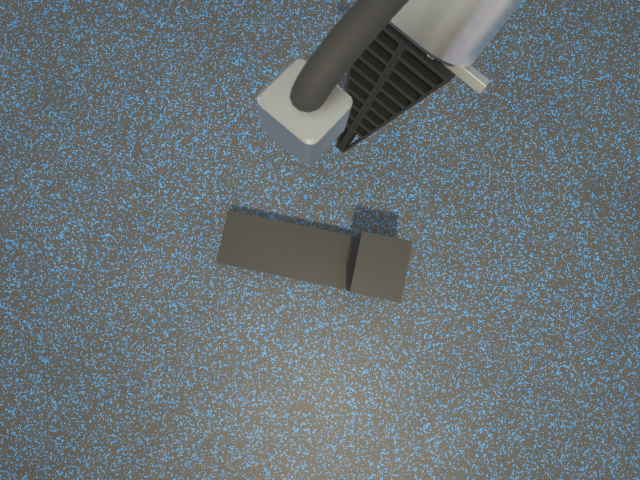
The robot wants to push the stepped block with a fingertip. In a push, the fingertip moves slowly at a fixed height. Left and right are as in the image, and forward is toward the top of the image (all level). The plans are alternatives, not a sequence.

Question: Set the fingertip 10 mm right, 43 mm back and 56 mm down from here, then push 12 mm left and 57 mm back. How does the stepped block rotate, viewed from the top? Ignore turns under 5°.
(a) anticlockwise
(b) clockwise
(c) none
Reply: b

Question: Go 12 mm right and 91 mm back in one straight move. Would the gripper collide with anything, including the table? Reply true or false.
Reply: true

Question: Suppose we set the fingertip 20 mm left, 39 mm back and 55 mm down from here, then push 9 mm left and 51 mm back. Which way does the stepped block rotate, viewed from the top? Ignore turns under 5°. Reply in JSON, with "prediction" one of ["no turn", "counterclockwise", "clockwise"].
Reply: {"prediction": "counterclockwise"}

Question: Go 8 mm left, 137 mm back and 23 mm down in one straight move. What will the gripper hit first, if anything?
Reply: The stepped block

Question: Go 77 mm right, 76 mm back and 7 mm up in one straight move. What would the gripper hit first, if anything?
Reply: Nothing

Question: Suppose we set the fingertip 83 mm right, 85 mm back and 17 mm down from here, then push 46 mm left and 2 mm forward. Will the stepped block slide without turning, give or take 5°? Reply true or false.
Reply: true
